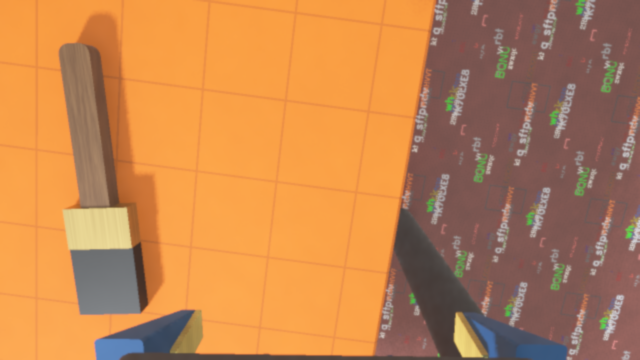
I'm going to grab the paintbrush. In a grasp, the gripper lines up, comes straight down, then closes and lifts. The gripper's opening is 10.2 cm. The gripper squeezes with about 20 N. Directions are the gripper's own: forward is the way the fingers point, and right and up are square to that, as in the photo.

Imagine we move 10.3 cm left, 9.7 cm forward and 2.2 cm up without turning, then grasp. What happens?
A finger hits the paintbrush on the way in.

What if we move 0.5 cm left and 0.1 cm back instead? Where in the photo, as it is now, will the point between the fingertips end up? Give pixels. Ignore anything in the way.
(315, 325)

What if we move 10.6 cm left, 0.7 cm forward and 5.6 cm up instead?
(64, 184)
